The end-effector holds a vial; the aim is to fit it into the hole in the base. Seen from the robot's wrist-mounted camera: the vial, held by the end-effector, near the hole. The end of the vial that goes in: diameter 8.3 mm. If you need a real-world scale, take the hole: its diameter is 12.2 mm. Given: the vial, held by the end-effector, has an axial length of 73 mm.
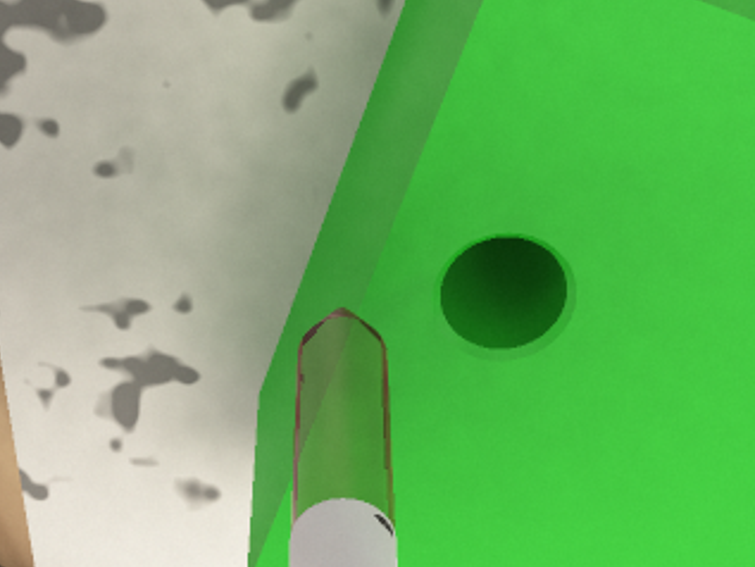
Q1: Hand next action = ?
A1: Move the vial 15.5 mm right. Then slide it straight in.
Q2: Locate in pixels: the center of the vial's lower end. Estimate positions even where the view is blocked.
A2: [342, 317]
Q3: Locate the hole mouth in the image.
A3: [504, 298]
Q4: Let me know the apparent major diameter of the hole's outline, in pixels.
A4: 128 px
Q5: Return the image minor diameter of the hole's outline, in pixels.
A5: 111 px
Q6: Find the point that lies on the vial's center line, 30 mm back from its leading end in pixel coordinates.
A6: [342, 498]
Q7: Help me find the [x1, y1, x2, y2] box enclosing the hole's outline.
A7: [440, 241, 568, 353]
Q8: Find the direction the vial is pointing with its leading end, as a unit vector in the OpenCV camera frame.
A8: [-0.01, -0.63, 0.78]
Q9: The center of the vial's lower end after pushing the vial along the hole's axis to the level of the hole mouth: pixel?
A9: [342, 308]
